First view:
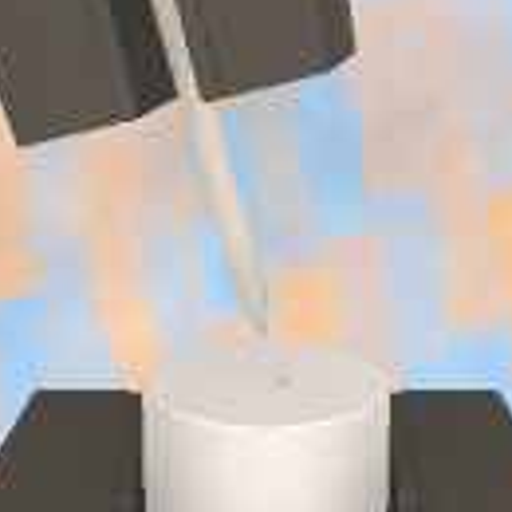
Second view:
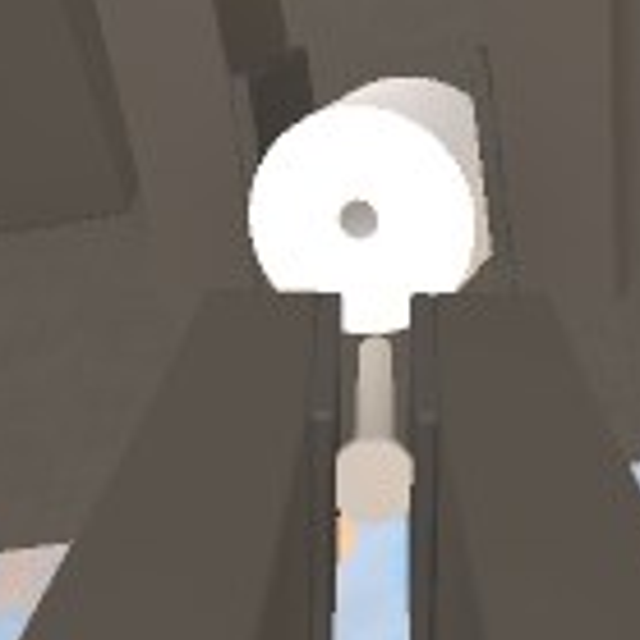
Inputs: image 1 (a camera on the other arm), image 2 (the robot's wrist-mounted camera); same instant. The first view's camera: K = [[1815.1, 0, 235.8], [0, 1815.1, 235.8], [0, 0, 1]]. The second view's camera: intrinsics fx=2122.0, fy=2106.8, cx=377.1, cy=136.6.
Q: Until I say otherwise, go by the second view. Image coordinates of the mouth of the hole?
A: [358, 219]

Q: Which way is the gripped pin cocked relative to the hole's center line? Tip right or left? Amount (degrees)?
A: Left, 15°

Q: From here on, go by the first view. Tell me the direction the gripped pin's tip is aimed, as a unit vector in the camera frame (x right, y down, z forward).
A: [0.27, 0.93, 0.25]

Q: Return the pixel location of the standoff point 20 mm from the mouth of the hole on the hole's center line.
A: [266, 117]

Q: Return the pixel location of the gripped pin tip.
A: [264, 334]

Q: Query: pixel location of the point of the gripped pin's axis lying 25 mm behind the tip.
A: [177, 31]

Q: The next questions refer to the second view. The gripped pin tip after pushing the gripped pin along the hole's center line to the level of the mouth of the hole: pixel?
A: [376, 338]

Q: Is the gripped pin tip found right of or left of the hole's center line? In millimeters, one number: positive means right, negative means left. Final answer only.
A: 1.4

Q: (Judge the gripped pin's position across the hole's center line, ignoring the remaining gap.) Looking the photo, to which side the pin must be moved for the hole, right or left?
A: Left

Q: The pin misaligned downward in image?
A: Yes

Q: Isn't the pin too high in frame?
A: No

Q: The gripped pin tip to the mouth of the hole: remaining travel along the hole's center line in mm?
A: 0.2 mm

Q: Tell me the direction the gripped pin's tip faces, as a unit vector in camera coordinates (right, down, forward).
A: [0.00, -0.17, 0.98]

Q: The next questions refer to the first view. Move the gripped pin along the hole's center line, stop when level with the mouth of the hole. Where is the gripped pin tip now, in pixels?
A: [264, 337]

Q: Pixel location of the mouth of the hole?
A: [266, 381]

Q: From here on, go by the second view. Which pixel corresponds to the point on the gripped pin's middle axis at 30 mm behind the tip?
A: [374, 461]

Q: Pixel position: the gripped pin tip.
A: [375, 338]

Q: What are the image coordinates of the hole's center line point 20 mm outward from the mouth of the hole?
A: [279, 280]

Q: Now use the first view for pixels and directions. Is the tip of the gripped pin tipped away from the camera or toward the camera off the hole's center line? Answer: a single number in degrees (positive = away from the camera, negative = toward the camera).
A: -1
